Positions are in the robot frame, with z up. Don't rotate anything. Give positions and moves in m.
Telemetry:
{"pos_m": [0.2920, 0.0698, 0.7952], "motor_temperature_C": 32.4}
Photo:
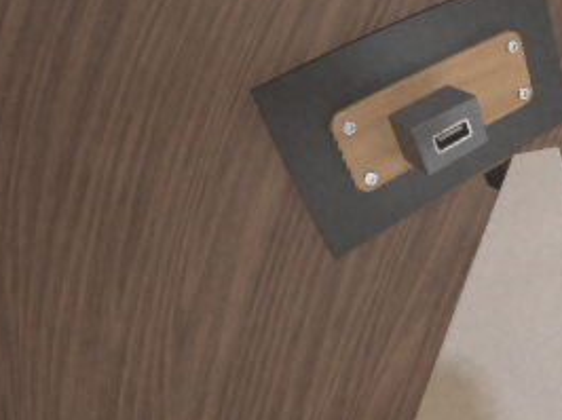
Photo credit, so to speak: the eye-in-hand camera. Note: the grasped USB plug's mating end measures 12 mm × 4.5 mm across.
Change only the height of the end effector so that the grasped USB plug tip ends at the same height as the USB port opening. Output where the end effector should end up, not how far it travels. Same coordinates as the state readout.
[0.2920, 0.0698, 0.7732]
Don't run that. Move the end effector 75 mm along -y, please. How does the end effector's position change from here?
[0.0000, -0.0750, 0.0000]
